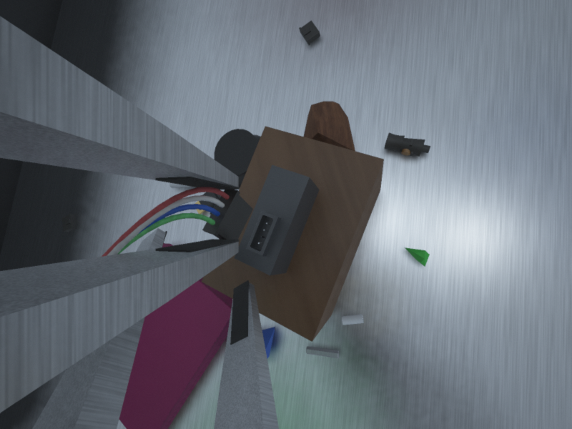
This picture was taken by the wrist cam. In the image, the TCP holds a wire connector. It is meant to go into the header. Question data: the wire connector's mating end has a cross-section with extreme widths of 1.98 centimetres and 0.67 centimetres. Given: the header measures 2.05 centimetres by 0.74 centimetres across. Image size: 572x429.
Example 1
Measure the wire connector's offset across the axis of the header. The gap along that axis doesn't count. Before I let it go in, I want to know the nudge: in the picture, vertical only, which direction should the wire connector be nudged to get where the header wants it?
Down
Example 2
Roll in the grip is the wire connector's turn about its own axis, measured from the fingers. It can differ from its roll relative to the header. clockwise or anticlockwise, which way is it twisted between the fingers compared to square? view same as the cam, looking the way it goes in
clockwise
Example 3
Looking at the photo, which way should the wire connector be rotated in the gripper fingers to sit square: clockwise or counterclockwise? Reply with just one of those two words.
counterclockwise
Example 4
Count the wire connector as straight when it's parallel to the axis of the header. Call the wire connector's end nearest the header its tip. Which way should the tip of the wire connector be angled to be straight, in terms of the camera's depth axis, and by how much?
Away from the camera, 10°
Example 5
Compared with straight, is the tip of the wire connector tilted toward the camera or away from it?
The tip is tilted 10° toward the camera.
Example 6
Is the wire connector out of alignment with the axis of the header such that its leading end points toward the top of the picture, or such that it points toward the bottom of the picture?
down
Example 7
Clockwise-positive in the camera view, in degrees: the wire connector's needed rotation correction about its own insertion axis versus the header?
5°
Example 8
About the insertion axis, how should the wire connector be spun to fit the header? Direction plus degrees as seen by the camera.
CW 5°
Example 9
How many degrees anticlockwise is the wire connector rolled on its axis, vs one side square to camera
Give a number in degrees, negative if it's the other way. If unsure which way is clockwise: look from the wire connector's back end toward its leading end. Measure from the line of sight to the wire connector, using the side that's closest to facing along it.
18
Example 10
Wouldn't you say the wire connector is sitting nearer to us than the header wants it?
Yes
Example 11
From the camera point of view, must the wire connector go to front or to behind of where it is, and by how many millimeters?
To behind, 1.6 mm
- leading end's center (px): [239, 225]
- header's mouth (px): [261, 233]
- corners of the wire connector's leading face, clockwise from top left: [242, 206], [253, 208], [234, 246], [224, 242]
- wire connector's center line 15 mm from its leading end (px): [221, 210]
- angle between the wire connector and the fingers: 28°
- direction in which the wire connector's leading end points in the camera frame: [0.37, 0.45, 0.81]
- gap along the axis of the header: 32.6 mm
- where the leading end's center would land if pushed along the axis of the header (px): [264, 231]
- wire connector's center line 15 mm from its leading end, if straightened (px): [222, 221]
